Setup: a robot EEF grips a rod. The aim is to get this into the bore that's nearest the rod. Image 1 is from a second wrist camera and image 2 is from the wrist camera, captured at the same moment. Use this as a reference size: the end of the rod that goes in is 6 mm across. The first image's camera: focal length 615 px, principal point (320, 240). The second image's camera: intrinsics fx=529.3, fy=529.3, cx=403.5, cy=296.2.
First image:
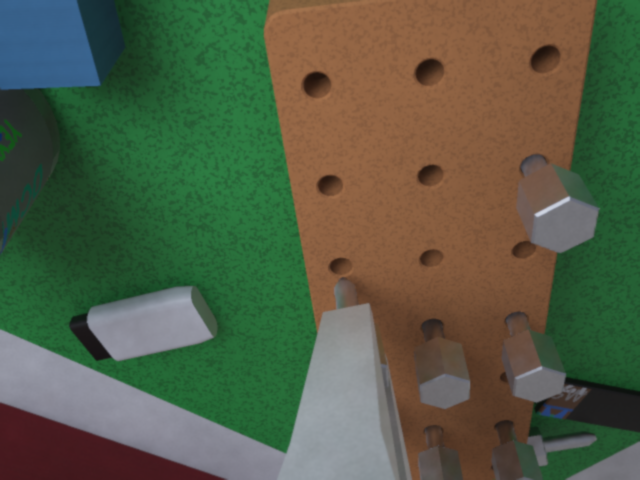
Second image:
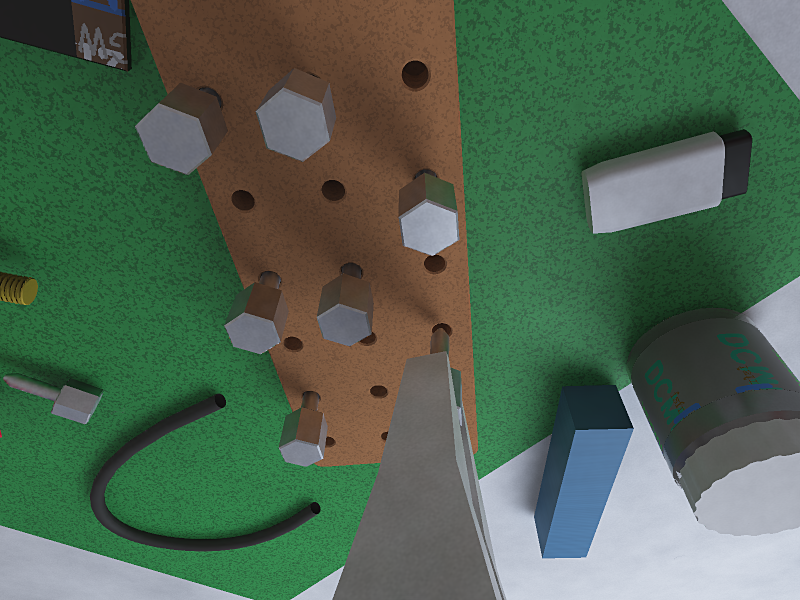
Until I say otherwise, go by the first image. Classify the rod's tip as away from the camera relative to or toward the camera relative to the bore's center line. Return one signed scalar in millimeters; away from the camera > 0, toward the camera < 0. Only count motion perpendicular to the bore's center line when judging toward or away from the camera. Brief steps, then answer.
The first image: tip at (343, 280), bore at (341, 267)
The second image: tip at (440, 330), bore at (441, 331)
Let g be the gap along the axis, d the offset away from the first image's camera, and s the offset to the right in the first image
s ≈ 0.4 mm
In the first image it looks 3.6 mm out along the axis: 0.66 g + 0.75 d = 3.6
In the second image it looks -0.2 mm out along the axis: 0.68 g - 0.73 d - 0.04 s = -0.2
Solving: g = 2.5 mm, d = 2.6 mm
Answer: +2.6
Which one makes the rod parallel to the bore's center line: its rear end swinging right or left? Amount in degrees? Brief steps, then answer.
Tip at (343, 280)
10 mm back along its center line: (347, 305)
If it were straight, that would be at (344, 305)
The difference has a component of 3.1 px right
At about 3.71 px/mm, that's 3.1 / 3.71 = 0.8 mm
Its rear end leans asin(0.8 / 10) = 5° that way, so its tip points left
Answer: Left, 5°
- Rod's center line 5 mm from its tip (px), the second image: (440, 341)
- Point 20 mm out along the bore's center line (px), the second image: (445, 375)
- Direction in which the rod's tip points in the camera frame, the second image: [0.08, -0.62, 0.78]
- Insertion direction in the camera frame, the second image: [0.00, -0.63, 0.78]
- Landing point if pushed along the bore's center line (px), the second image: (440, 325)
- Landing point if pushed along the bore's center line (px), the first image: (343, 274)
